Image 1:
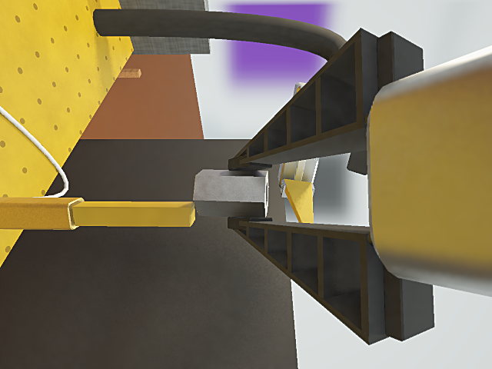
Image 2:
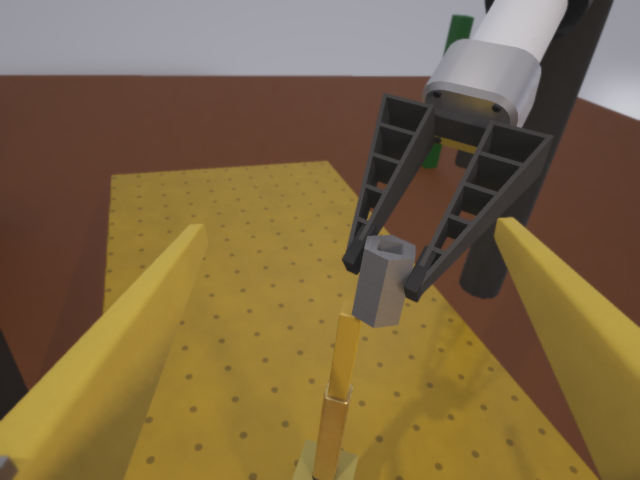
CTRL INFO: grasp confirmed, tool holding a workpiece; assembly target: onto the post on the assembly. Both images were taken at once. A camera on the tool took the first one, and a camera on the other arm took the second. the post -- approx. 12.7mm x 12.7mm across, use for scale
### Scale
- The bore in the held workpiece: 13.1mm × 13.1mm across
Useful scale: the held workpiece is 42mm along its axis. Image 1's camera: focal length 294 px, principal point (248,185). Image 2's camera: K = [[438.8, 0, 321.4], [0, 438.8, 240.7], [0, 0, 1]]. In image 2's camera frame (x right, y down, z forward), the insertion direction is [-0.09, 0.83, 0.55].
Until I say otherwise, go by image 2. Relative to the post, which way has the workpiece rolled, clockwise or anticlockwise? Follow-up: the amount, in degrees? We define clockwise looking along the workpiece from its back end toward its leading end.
4 deg anticlockwise
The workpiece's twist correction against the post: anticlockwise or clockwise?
The twist correction is clockwise.
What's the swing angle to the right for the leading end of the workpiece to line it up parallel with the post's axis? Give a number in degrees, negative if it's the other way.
+1
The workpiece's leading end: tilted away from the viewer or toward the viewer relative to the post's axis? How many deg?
7 deg toward
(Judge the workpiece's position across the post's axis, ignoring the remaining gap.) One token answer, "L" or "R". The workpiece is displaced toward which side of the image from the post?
R
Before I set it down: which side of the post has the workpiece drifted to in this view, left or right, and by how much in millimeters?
Right, 13.3 millimeters
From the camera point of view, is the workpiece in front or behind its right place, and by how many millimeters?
In front, 4.0 mm
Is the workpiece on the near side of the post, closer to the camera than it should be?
Yes
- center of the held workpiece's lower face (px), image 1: (200,192)
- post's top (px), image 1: (193,214)
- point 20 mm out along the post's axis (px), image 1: (224,214)
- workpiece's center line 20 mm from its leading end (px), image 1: (231,193)
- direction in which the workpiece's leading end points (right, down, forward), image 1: [-0.99, -0.02, 0.14]
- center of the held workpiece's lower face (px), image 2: (375,312)
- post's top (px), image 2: (352,308)
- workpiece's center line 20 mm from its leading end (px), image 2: (382,282)
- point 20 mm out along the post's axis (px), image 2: (357,282)
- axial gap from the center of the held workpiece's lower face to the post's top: 4.5 mm
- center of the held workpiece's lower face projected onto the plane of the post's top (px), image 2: (374,318)
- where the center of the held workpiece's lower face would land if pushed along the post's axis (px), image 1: (193,192)
